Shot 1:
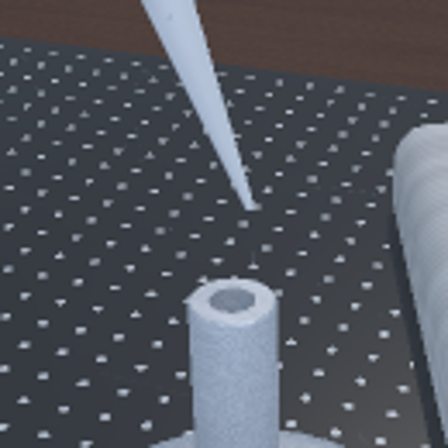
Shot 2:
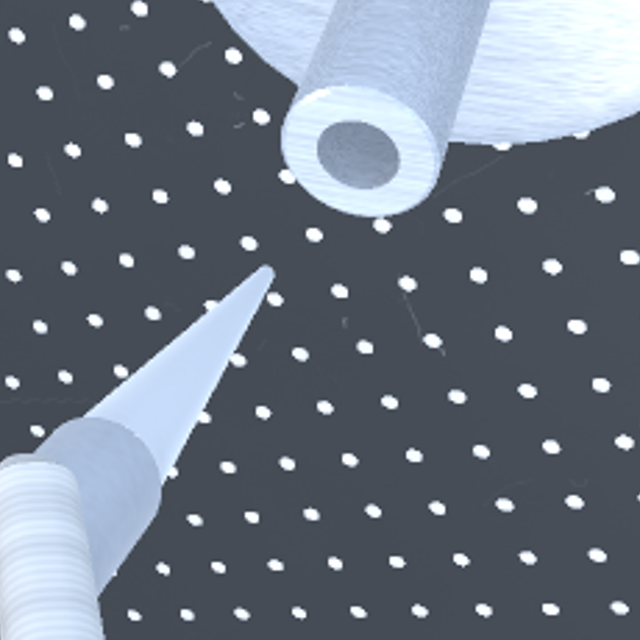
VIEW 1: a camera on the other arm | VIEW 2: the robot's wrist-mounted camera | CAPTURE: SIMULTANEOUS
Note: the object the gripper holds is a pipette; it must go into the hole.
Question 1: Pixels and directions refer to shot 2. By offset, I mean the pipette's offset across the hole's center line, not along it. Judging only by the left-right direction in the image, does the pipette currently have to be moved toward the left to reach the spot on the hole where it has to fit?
No

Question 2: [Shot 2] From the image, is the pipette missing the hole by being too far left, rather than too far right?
Yes

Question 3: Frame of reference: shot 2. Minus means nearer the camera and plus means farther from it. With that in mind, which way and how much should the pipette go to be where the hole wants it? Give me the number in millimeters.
-1 mm

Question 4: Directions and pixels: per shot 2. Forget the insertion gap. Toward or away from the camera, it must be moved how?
Toward the camera

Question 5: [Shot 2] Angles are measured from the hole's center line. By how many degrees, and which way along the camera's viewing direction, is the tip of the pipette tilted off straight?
21° away from the camera
